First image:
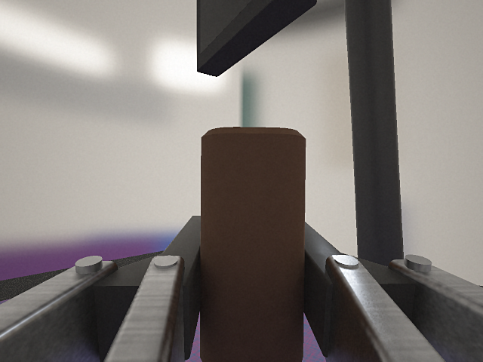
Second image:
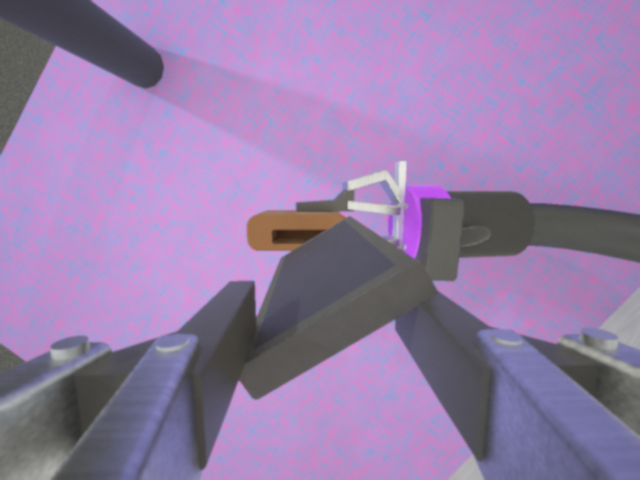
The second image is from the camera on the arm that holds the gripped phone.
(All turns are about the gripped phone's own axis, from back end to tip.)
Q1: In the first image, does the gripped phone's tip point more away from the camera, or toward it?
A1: toward
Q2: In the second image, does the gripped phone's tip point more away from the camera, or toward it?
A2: away
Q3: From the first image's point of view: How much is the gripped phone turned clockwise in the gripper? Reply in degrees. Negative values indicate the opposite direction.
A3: 31
